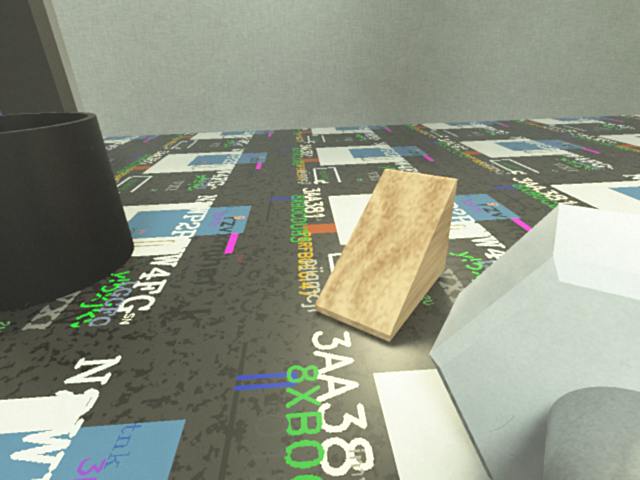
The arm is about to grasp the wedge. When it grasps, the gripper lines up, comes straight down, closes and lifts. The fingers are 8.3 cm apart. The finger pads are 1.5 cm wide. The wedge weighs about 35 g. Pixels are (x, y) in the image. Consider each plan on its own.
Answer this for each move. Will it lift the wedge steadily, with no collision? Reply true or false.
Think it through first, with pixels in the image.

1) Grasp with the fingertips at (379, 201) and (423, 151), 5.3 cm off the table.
Way in: clear.
Between the pads: nothing. They close 0.5 cm short of it.
Answer: false

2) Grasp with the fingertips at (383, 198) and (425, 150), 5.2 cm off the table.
Way in: clear.
Between the pads: nothing. They close 0.4 cm short of it.
Answer: false
